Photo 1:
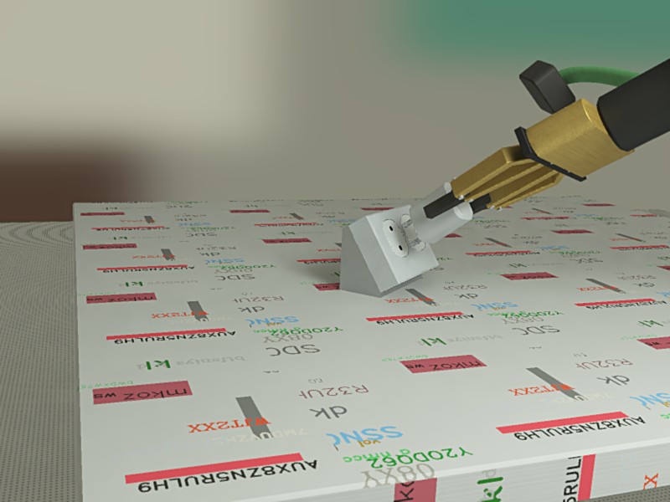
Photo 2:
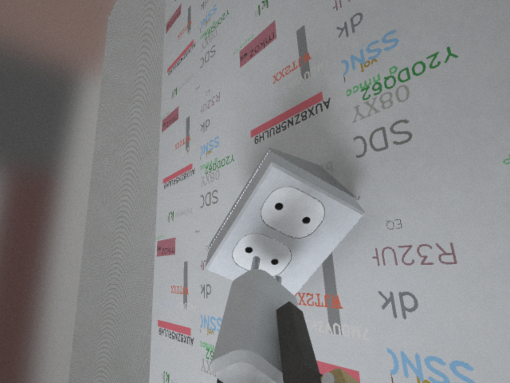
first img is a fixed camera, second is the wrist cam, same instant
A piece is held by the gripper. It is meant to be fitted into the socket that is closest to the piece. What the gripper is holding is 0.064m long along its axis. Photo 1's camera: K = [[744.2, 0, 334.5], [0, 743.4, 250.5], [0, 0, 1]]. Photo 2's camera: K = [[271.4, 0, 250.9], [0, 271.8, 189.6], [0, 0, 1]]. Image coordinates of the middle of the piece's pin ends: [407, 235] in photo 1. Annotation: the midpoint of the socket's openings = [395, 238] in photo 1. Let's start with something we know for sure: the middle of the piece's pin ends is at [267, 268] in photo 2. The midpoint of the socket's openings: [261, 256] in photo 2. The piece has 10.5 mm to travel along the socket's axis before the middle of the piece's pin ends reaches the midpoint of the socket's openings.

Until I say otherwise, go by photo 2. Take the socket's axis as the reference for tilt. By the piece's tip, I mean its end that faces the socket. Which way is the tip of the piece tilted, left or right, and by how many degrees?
Right, 8 degrees

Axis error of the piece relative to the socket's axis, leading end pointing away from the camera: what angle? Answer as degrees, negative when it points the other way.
-3

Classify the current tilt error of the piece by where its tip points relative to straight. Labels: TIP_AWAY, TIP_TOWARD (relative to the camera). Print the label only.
TIP_TOWARD

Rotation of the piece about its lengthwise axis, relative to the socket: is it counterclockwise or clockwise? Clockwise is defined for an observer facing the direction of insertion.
clockwise

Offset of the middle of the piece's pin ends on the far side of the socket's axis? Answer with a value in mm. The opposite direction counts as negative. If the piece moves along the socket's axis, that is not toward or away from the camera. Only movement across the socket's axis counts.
0.7

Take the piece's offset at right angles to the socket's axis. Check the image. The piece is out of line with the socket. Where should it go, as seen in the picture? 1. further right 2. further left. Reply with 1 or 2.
2

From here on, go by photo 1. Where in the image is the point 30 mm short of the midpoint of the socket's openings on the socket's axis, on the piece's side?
[423, 223]

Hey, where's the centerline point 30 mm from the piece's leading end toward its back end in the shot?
[431, 219]

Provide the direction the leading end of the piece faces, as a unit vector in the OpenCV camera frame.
[-0.63, 0.46, 0.62]

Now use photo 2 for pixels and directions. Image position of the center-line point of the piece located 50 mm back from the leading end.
[257, 351]

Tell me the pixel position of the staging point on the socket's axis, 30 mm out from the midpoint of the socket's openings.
[263, 292]

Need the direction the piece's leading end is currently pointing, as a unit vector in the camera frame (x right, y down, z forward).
[0.14, -0.47, 0.87]

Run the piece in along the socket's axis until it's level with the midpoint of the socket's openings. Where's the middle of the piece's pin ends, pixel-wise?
[266, 256]

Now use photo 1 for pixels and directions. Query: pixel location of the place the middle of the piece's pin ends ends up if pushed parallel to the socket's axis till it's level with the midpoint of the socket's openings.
[397, 240]

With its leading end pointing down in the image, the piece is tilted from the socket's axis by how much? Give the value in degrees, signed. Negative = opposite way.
6

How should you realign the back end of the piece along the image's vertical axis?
Tilt it down
